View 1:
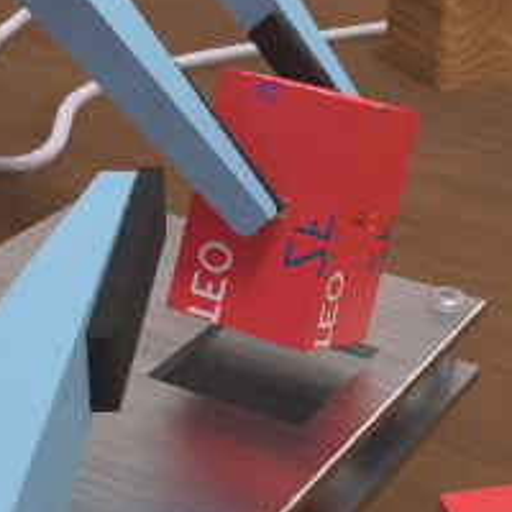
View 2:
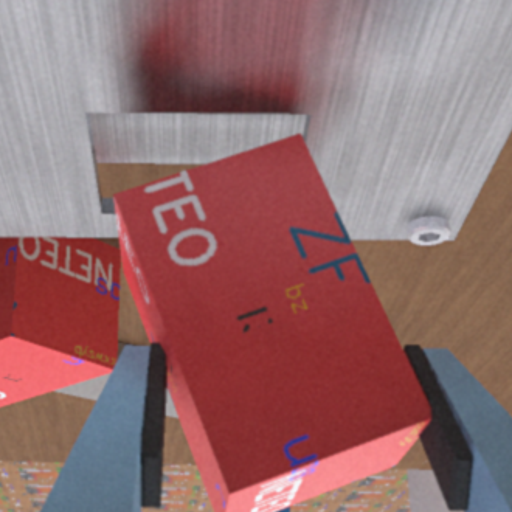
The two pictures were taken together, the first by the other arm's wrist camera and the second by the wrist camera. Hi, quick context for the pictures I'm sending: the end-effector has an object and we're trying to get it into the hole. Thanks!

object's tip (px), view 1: [267, 324]
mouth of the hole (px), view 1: [265, 362]
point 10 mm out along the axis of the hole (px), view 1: [268, 307]
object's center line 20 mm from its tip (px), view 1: [296, 206]
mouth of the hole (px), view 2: [197, 168]
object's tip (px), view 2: [206, 207]
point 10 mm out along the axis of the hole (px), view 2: [196, 233]
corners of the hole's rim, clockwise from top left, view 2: [85, 112], [311, 114], [291, 216], [101, 214]
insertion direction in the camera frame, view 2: [0.01, -0.91, 0.41]
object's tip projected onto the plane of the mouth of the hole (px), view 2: [206, 166]
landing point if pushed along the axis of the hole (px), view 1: [266, 358]
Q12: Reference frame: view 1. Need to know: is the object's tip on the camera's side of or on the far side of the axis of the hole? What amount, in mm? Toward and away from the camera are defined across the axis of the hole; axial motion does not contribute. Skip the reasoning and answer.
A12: 1.4 mm to the far side
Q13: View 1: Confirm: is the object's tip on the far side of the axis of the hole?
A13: yes
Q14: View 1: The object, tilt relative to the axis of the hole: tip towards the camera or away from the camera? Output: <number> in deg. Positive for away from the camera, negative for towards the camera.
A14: -18
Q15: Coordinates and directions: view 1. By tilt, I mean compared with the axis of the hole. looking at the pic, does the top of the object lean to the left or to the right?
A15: right
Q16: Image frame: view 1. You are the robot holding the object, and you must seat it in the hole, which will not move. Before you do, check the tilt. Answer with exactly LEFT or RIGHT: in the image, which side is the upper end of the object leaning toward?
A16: RIGHT
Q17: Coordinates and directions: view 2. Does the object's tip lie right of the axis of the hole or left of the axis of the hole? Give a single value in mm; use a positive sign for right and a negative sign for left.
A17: 1.2
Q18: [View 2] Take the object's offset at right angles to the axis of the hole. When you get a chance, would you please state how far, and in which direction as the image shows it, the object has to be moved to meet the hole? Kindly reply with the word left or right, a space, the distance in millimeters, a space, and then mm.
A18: left 1.2 mm
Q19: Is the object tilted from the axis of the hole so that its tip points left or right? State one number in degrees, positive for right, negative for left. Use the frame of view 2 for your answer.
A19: -21
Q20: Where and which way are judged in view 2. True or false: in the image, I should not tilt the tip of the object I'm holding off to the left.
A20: True
